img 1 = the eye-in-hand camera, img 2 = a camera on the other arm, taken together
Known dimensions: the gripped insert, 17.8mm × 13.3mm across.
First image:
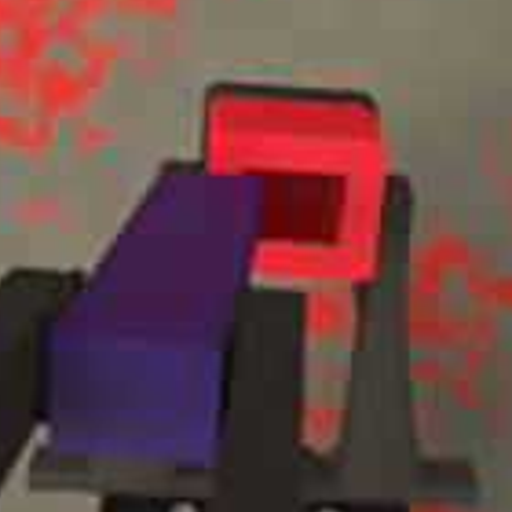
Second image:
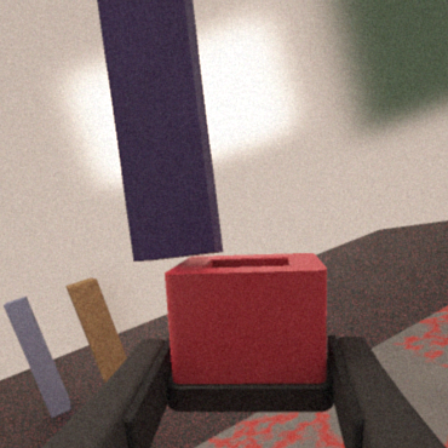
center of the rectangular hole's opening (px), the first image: [293, 207]
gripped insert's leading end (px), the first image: [210, 207]
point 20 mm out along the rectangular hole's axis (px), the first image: [300, 251]
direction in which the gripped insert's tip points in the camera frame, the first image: [0.02, -0.25, 0.97]
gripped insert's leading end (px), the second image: [181, 256]
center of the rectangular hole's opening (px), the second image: [248, 262]
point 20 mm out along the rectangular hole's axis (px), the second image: [244, 170]
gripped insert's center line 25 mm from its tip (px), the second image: [166, 145]
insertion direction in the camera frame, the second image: [0.04, 0.98, 0.21]
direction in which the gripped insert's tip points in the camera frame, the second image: [0.12, 0.99, 0.08]
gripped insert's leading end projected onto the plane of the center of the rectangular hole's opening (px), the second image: [181, 264]
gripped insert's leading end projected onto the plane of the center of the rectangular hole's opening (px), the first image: [210, 204]
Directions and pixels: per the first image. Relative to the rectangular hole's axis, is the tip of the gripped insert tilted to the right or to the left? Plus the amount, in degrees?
4° right
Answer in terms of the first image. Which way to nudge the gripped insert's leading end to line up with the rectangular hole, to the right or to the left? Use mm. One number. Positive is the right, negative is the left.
15.1
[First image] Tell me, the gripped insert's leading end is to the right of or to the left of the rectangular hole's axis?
left
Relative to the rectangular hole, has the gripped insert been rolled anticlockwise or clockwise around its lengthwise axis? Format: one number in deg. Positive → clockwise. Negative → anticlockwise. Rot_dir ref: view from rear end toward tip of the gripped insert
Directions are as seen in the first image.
0
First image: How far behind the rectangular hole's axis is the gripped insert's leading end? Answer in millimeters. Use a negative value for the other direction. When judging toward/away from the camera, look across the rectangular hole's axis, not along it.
-1.6
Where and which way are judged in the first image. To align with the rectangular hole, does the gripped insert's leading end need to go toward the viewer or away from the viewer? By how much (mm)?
1.6 mm away
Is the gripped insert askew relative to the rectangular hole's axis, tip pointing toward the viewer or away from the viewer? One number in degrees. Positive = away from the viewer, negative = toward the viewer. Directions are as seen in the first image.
8
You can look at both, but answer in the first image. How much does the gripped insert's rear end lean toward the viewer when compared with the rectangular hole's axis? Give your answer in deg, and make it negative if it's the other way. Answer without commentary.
8
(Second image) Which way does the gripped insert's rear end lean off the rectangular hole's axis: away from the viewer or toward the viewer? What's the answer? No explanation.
away
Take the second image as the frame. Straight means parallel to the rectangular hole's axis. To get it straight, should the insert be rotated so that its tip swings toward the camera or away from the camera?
Away from the camera
